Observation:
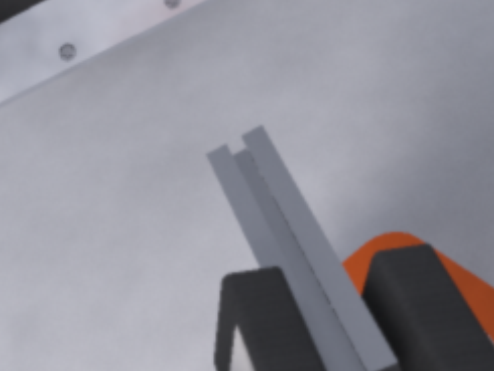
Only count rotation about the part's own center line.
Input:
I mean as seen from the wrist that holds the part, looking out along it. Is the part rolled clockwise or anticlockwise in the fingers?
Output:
Anticlockwise
